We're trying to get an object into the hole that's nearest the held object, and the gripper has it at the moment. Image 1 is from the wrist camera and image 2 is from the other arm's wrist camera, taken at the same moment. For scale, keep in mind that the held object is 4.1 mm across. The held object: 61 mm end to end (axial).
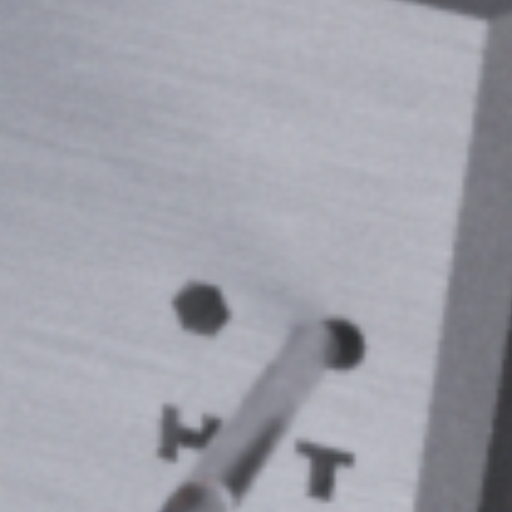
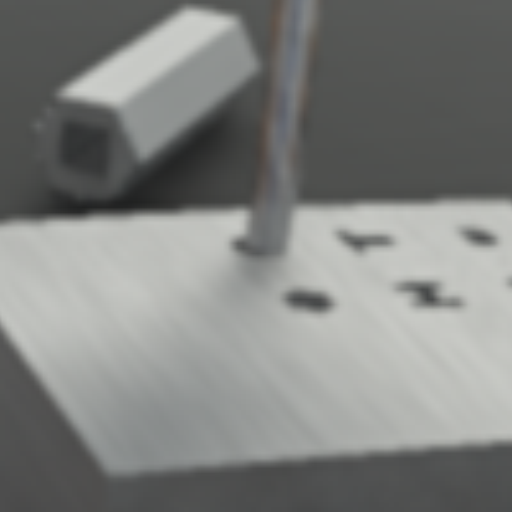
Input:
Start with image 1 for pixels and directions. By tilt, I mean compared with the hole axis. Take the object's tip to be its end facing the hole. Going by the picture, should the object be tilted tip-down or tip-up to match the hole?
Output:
tip-down
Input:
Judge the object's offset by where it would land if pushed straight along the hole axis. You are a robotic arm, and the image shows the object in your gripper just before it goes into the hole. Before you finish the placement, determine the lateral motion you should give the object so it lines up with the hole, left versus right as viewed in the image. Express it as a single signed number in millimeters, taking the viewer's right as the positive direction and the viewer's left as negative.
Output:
+1.9 mm
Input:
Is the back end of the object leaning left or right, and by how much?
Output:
Right, 6°
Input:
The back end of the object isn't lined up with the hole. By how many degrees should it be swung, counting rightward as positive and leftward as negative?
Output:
-6°
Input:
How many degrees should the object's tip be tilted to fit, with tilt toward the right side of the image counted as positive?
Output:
6°
